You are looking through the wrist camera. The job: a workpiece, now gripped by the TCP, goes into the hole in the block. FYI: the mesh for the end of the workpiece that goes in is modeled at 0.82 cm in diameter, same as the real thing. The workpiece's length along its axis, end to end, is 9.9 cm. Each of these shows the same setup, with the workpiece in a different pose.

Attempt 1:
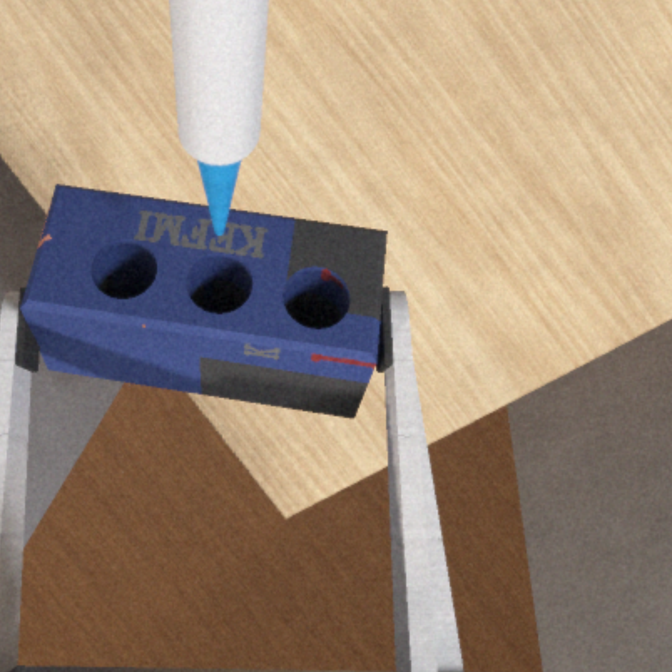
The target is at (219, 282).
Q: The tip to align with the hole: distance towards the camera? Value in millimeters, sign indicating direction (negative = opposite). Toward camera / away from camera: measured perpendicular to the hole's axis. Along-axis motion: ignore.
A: -2
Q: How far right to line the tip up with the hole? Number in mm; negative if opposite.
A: 0

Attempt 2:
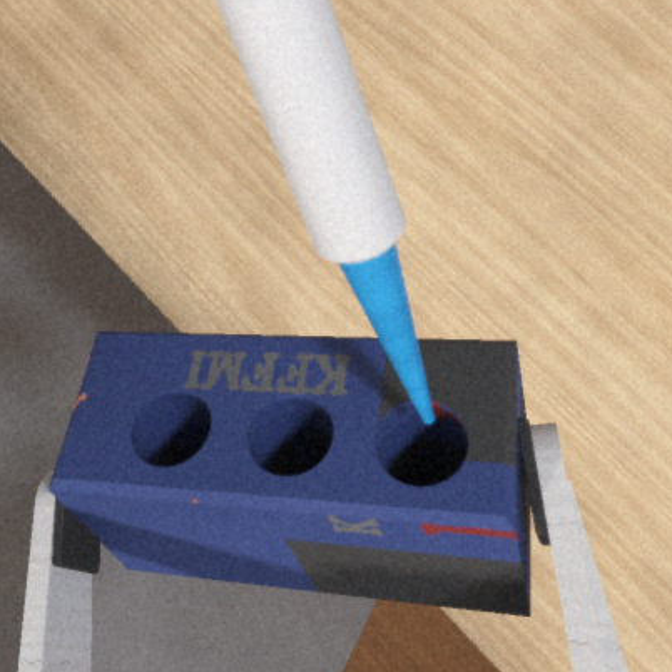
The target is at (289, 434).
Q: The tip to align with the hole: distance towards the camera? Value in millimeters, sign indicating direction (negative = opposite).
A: -8
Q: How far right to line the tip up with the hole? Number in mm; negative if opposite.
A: -19

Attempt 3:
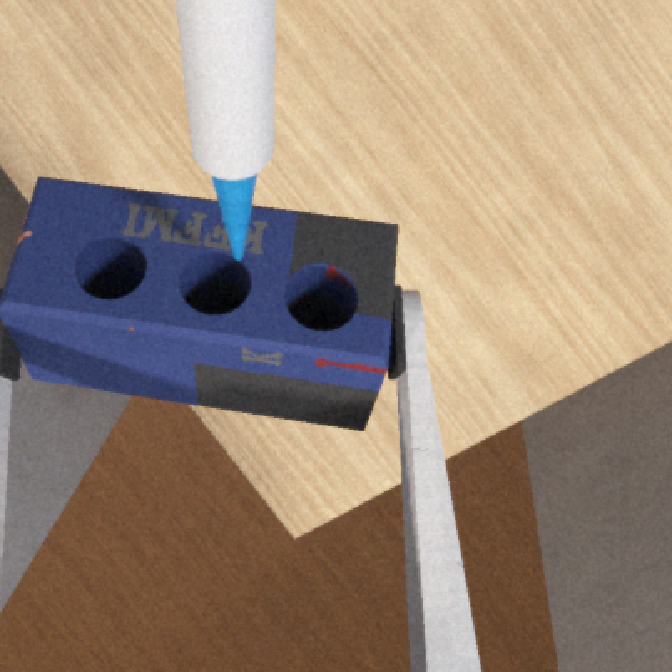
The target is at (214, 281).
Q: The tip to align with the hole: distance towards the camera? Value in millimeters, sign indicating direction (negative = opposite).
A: 0
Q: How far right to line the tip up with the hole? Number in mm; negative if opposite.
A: -4

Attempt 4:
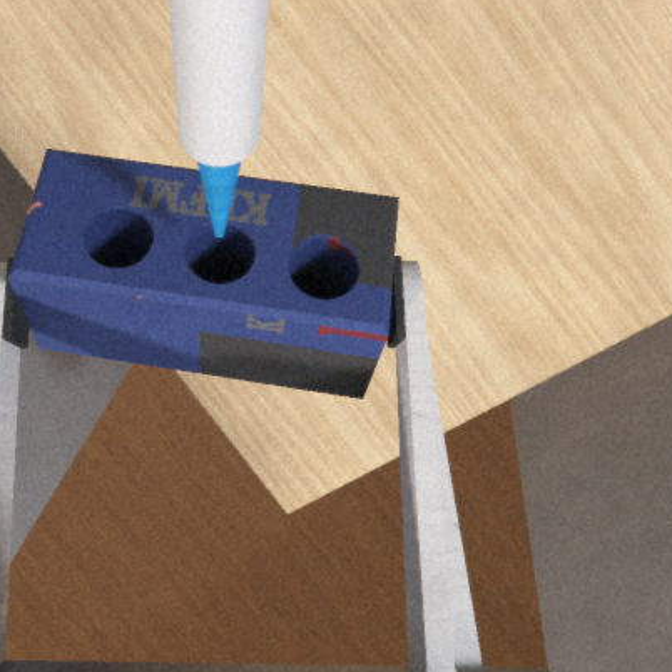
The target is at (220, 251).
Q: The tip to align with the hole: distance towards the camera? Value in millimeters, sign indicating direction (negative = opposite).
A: -2
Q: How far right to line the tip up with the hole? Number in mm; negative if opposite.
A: 0

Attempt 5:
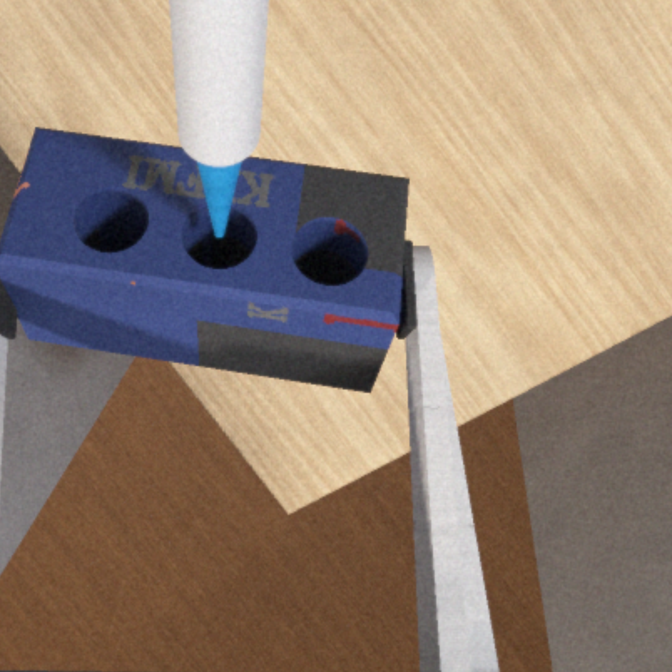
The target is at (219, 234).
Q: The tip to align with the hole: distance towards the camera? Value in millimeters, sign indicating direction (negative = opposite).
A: 0
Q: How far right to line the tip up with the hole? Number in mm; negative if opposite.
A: 0
